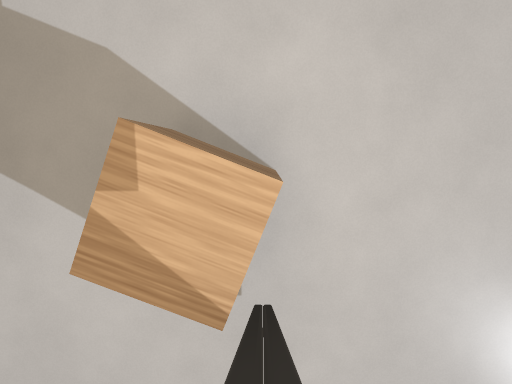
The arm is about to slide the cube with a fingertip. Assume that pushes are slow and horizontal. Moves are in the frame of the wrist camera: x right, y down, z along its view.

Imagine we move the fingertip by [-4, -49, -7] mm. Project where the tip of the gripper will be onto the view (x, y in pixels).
[253, 206]

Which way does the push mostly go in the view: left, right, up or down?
up

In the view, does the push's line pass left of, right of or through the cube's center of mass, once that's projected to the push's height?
Right of it

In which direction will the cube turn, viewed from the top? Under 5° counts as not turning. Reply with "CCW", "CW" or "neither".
CCW
